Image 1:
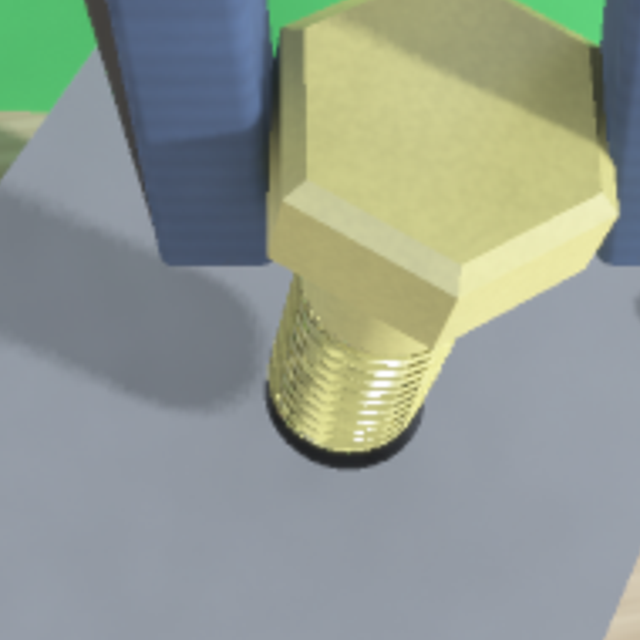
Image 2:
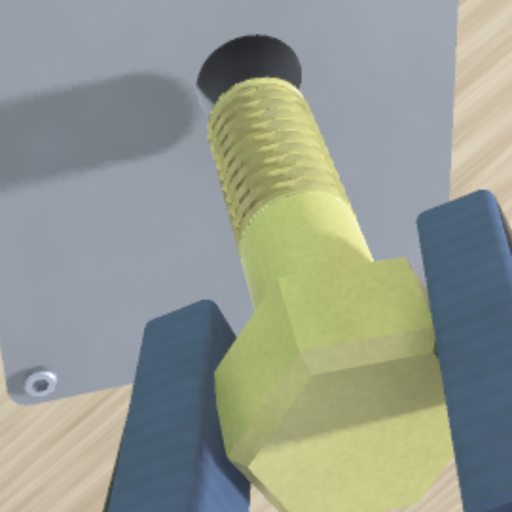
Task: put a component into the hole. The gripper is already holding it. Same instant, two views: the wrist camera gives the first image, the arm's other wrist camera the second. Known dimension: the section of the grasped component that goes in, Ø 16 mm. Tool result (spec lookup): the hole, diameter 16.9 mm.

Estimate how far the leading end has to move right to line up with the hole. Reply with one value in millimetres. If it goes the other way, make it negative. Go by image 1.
0.5

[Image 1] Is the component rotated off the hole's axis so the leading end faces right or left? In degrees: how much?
0 deg

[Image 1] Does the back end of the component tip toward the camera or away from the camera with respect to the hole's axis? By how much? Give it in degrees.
toward, 1 deg

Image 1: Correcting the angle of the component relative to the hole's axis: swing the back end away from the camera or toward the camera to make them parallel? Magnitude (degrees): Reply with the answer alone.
away, 1 deg

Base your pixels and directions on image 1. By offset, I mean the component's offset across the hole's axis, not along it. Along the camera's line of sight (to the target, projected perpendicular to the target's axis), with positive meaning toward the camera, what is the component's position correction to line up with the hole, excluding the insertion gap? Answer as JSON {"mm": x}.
{"mm": -1.9}

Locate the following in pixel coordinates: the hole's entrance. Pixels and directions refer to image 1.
(345, 392)

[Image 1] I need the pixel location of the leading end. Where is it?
(345, 379)

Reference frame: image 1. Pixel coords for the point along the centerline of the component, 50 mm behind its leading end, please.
(438, 146)

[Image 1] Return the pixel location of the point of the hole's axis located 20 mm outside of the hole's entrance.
(378, 314)

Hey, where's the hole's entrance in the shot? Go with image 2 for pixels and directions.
(249, 82)

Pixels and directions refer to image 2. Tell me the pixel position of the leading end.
(257, 119)

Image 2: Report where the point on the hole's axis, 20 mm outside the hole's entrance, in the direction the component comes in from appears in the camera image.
(278, 160)

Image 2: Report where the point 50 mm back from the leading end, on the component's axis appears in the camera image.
(351, 395)

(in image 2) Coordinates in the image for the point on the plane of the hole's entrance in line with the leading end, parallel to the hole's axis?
(248, 92)

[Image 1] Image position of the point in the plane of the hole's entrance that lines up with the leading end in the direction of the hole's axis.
(334, 405)

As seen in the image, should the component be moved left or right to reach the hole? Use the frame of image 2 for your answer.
Right

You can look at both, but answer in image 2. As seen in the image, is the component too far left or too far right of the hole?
Too far left
